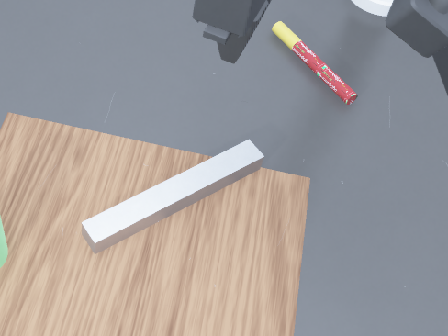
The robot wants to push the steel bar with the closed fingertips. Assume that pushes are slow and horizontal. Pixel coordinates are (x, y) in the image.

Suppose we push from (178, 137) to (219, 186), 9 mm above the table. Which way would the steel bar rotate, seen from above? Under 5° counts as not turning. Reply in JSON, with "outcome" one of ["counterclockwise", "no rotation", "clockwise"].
{"outcome": "clockwise"}
